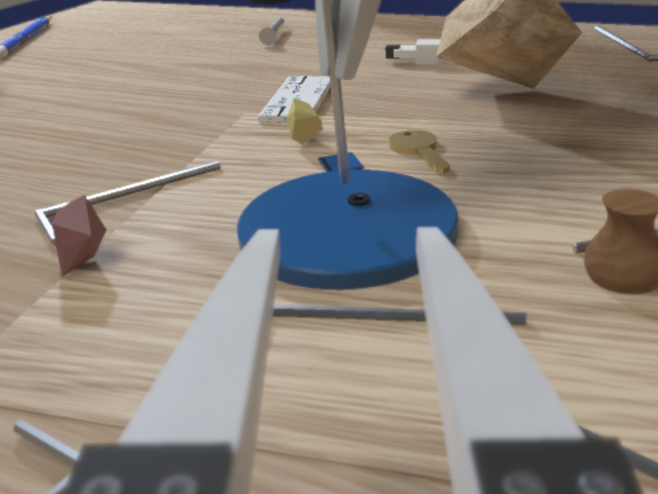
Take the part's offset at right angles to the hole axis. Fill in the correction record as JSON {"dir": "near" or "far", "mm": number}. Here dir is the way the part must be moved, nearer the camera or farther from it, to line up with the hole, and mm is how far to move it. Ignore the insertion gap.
{"dir": "far", "mm": 8}
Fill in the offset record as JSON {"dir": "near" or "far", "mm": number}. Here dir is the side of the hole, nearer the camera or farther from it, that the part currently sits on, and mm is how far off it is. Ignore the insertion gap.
{"dir": "near", "mm": 8}
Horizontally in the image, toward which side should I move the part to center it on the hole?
The right.
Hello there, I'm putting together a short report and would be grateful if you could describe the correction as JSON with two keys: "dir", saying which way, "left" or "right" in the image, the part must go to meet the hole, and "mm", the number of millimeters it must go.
{"dir": "right", "mm": 5}
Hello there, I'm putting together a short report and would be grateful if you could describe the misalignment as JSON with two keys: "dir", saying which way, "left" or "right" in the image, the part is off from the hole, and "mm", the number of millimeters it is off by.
{"dir": "left", "mm": 5}
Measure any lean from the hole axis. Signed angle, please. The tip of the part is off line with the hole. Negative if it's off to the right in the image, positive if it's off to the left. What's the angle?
-1.6°
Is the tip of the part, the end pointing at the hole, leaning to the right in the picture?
Yes
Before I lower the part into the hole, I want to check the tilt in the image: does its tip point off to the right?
Yes
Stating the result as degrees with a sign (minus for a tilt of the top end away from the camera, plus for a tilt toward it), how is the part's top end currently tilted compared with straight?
+5.8°
